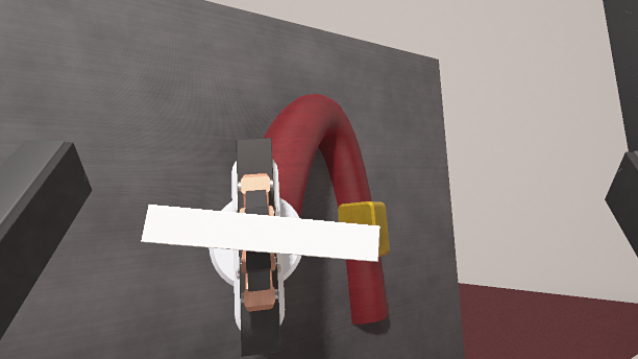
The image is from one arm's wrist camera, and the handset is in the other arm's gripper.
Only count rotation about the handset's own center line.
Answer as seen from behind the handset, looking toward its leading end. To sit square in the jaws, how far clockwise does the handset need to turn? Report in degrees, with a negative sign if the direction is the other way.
10
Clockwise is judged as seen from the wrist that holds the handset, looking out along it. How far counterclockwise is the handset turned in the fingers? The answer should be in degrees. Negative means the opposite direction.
10
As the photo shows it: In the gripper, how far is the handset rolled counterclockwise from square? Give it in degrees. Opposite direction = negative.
-10
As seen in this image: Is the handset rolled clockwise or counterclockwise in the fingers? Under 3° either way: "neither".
clockwise
